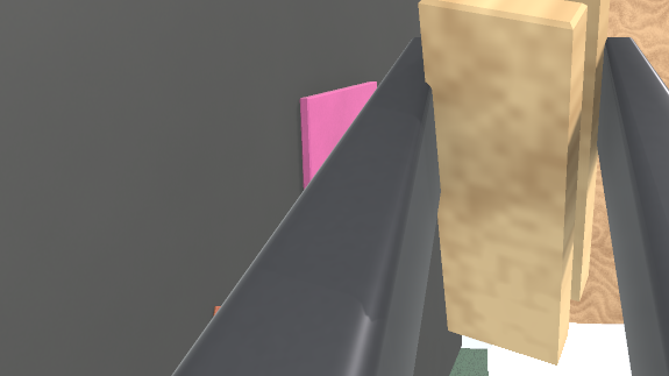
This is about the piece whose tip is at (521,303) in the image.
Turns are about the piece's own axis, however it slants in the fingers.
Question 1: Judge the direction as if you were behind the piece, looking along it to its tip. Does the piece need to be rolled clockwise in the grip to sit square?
no

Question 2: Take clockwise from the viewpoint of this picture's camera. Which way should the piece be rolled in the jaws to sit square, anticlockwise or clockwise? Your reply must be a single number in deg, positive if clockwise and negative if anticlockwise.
-20

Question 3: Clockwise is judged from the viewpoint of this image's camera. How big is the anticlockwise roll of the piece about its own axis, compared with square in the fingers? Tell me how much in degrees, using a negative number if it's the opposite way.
-20

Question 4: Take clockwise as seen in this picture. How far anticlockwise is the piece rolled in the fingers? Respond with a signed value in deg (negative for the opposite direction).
-20
